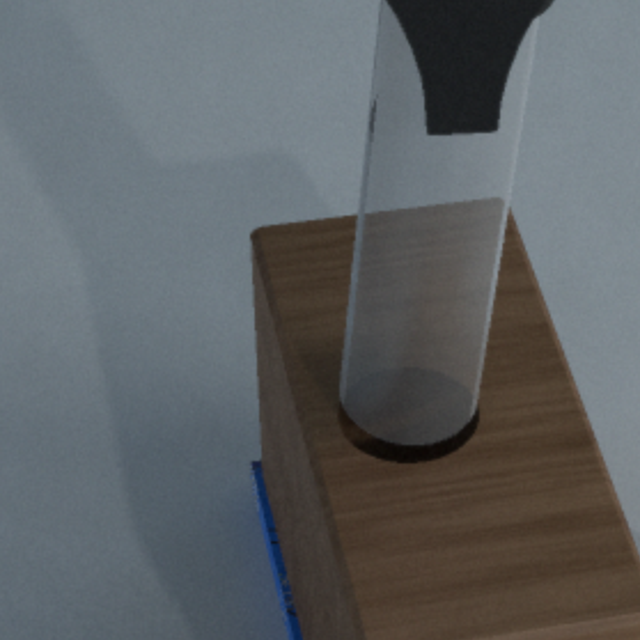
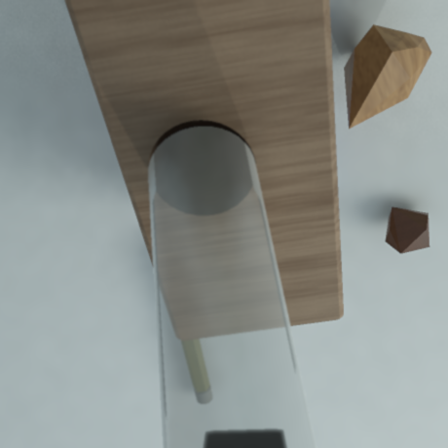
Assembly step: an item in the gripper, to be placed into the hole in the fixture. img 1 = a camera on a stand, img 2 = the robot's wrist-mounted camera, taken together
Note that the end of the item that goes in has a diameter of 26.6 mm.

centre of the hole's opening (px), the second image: (202, 170)
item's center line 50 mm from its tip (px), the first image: (432, 212)
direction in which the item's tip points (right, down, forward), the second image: [-0.12, -0.80, 0.59]
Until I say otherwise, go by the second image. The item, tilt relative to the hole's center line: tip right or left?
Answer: left
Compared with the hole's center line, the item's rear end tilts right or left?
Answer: right
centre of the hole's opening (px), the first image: (408, 414)
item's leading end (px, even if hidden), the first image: (408, 395)
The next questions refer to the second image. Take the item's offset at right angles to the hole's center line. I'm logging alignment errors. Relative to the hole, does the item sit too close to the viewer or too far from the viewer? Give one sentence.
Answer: It sits too close to the viewer.
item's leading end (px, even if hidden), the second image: (202, 171)
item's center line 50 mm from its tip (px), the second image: (223, 327)
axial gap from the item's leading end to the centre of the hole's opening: 3 mm
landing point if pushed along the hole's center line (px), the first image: (408, 407)
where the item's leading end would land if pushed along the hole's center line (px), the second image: (202, 164)
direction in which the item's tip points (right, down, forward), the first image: [-0.15, 0.66, 0.74]
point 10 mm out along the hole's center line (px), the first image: (408, 375)
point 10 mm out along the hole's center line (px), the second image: (202, 192)
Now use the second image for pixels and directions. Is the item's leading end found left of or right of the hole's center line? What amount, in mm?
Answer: 0 mm
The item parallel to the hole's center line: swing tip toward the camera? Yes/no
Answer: no
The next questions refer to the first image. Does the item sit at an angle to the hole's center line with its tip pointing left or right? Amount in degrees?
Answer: left, 5 degrees
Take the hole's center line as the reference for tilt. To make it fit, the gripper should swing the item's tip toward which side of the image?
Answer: Right
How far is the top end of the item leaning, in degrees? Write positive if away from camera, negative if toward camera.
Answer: -6°
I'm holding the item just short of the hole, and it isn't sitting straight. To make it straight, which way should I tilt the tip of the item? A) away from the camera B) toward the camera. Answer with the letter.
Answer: B
